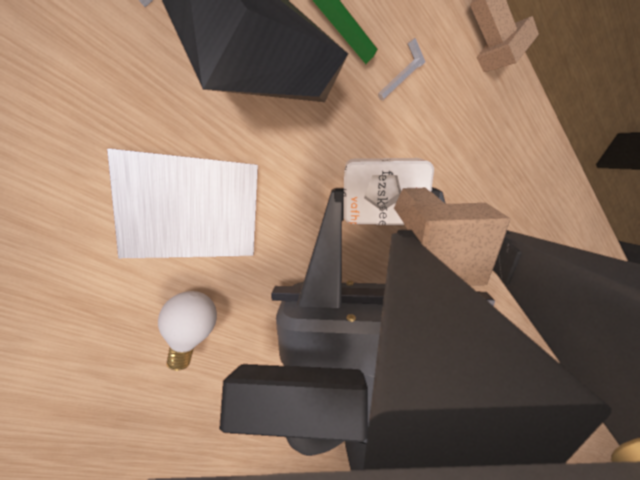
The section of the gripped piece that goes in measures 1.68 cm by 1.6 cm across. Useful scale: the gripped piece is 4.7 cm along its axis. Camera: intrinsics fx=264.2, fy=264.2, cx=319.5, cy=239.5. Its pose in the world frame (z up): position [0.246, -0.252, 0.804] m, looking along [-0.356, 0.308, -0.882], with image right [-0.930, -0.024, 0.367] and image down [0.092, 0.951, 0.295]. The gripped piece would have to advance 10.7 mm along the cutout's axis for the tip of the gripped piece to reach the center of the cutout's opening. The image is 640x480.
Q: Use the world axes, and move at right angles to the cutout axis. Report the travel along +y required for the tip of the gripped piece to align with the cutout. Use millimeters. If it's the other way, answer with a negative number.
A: -2.1

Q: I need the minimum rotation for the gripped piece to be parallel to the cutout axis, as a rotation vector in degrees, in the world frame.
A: [5, 6, -3]

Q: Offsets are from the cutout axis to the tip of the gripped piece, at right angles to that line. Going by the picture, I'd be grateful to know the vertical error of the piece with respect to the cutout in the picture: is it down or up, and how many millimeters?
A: Down, 2.3 mm

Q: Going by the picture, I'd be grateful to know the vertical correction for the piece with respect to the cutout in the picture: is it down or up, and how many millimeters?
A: Up, 2.3 mm

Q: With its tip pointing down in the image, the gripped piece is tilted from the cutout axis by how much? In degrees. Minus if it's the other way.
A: -6

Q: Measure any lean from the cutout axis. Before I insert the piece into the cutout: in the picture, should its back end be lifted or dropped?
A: Lifted

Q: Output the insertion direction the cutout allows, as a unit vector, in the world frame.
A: [-0.44, -0.09, -0.89]

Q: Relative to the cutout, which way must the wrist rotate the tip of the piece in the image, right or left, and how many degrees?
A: Right, 6 degrees

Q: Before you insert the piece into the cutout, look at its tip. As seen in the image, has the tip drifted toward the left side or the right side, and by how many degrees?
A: The left side, 6 degrees
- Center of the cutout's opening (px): (383, 191)
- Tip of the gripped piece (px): (411, 202)
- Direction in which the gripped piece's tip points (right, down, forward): [-0.02, -0.49, 0.87]
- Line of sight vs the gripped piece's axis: 29 deg
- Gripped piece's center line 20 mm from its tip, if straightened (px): (423, 215)
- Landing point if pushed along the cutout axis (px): (407, 196)
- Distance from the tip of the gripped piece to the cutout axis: 12.1 mm
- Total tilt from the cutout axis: 9 deg
